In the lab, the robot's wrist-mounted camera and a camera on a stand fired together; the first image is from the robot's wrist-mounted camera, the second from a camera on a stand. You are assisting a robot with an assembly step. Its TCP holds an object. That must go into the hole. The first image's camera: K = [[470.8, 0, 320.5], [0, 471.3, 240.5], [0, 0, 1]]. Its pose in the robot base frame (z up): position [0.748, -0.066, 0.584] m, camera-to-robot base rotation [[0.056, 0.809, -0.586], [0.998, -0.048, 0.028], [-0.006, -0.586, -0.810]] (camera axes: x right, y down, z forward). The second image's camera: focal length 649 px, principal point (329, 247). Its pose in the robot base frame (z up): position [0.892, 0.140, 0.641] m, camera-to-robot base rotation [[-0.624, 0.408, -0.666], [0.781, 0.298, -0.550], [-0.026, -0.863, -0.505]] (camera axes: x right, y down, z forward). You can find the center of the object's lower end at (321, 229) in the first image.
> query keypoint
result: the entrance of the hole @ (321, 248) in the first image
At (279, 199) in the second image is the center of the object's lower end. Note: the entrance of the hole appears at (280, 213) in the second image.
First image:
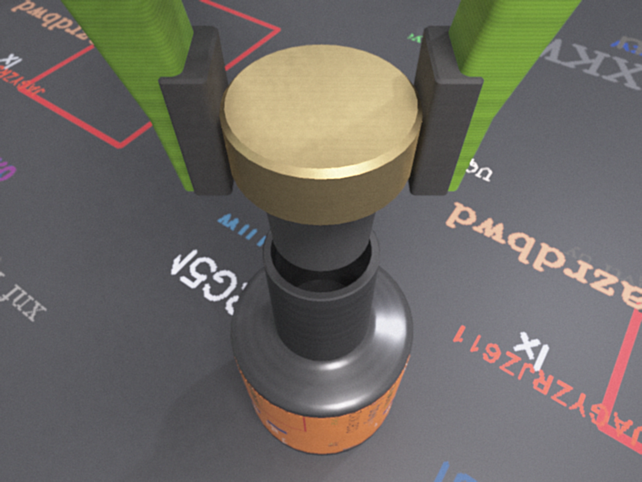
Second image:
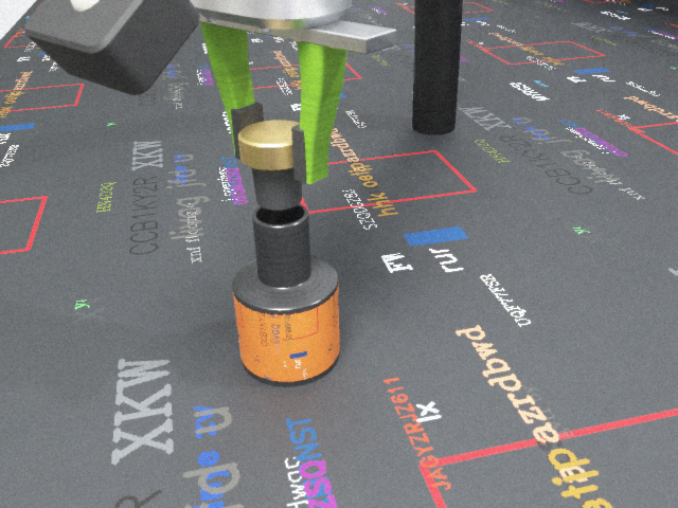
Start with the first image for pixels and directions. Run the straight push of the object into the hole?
Yes. It's lined up and straight, so guide it straight in.
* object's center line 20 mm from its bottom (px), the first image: (321, 166)
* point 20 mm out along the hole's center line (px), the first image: (320, 192)
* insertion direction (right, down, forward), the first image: [0.01, 0.59, 0.81]
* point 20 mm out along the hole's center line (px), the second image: (277, 176)
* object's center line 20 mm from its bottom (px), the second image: (276, 162)
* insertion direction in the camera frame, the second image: [0.03, 0.86, 0.50]
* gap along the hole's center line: 0.76 cm
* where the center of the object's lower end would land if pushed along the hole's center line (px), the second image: (280, 213)
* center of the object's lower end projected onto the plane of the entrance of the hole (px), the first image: (321, 248)
